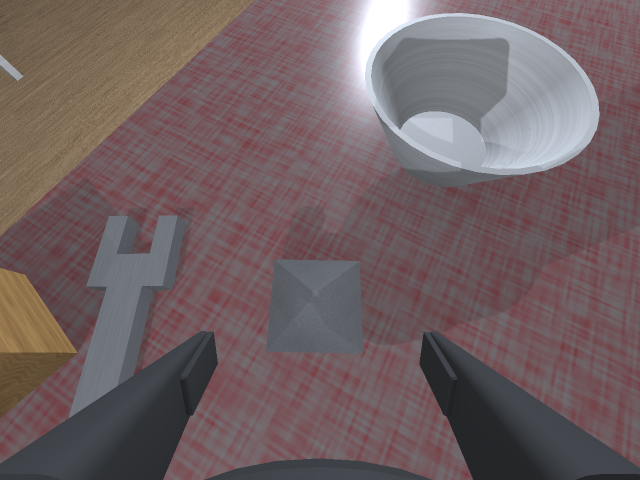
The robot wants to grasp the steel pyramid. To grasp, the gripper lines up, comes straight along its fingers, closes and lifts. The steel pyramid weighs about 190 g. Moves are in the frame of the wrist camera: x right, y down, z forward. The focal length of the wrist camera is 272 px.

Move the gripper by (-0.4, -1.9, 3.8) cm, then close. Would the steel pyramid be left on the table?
Yes

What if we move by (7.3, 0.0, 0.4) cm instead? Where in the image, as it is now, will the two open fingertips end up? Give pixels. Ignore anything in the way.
(406, 343) and (603, 344)

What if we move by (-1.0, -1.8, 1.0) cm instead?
(201, 293) and (386, 293)

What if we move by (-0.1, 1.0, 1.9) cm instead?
(230, 352) and (402, 352)
